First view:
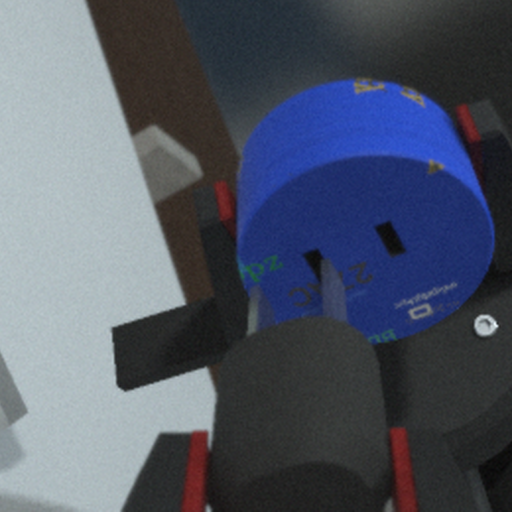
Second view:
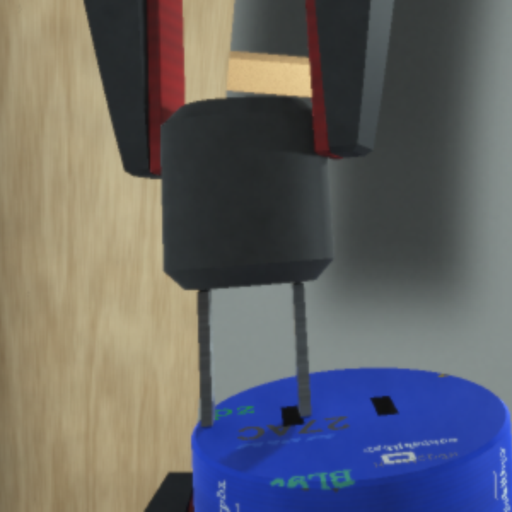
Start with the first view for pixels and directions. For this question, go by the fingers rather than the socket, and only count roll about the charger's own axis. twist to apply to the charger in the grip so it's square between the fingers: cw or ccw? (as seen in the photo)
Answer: cw
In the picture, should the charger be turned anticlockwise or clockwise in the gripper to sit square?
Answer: clockwise
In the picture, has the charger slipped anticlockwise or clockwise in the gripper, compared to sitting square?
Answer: anticlockwise
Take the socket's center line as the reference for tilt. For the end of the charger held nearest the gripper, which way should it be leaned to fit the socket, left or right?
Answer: right
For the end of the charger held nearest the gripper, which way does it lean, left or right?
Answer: left
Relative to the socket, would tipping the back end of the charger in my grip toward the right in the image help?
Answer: Yes
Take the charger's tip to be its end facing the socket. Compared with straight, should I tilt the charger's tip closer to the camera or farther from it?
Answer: Closer to the camera.
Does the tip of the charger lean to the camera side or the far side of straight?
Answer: It leans to the far side, by 7.8°.
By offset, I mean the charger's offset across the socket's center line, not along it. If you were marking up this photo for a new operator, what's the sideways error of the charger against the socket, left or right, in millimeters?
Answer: Left, 10.0 mm
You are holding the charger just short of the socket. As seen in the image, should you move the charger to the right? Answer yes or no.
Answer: Yes
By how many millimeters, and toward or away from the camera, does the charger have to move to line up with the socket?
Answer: 5.1 mm toward the camera.
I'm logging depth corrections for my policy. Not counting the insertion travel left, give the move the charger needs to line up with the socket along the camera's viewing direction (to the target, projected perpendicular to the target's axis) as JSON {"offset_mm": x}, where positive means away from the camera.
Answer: {"offset_mm": -5.1}
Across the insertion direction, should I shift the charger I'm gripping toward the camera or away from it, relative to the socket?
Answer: I should shift it toward the camera.
